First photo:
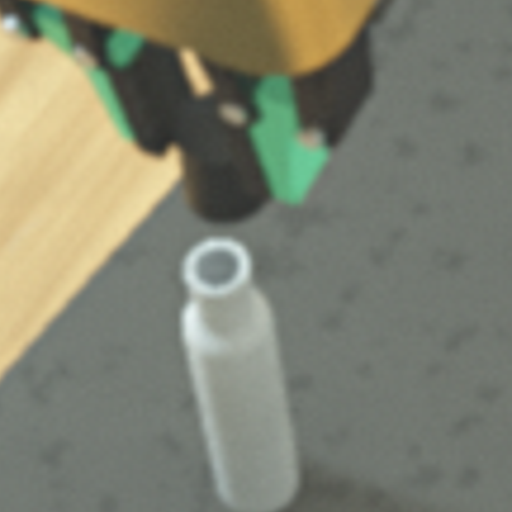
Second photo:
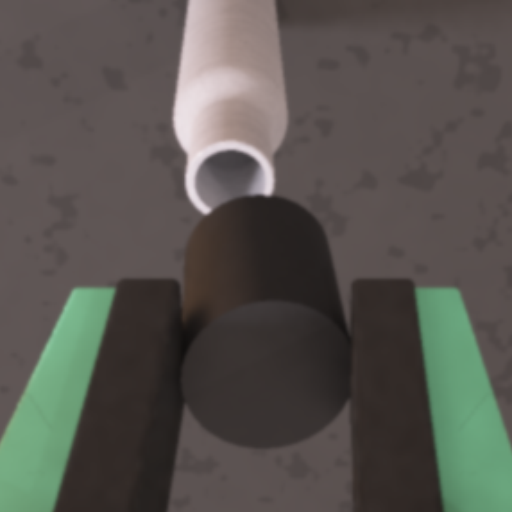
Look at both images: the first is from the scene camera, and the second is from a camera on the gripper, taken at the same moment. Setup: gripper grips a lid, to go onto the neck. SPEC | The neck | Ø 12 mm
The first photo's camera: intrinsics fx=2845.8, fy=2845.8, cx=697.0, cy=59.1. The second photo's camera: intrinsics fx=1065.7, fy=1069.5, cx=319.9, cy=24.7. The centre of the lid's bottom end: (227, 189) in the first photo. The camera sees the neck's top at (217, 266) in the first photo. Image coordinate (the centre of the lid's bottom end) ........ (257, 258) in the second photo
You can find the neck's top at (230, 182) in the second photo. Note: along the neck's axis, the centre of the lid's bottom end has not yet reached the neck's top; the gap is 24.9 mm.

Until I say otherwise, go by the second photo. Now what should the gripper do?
Shift the lid 0.0032 m to the left and 0.0032 m away from the viewer. Then guide it straight on.
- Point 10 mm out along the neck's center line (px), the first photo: (211, 238)
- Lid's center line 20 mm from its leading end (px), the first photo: (219, 129)
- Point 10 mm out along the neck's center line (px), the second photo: (230, 218)
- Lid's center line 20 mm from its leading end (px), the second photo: (268, 368)
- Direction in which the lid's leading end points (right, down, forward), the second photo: [-0.11, -0.32, 0.94]
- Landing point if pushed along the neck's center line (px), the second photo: (254, 159)
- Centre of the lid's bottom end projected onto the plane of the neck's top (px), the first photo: (240, 260)
